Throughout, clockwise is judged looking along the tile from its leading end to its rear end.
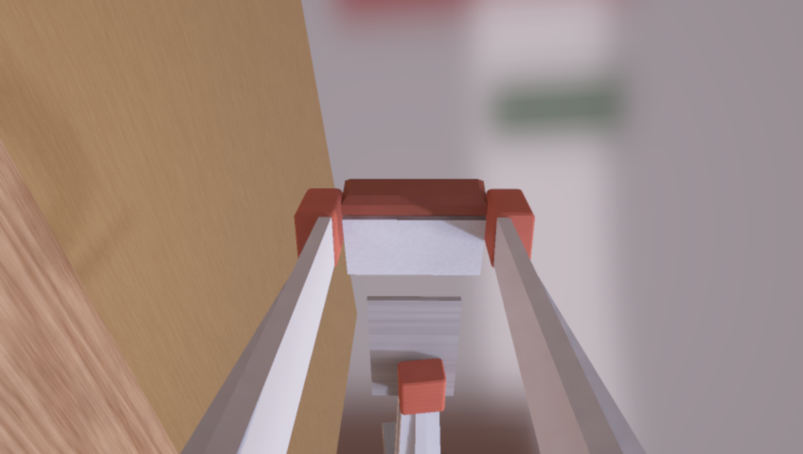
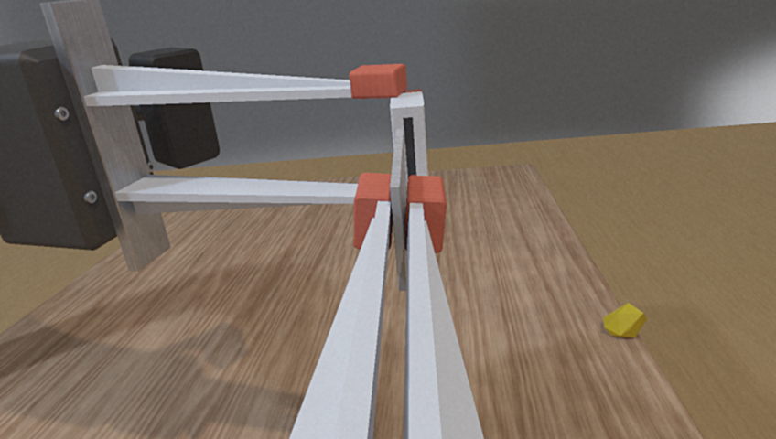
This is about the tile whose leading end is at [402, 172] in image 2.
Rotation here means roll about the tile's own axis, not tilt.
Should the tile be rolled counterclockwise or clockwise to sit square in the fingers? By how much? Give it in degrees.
counterclockwise, 6°
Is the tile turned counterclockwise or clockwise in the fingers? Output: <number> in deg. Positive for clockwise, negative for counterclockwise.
6
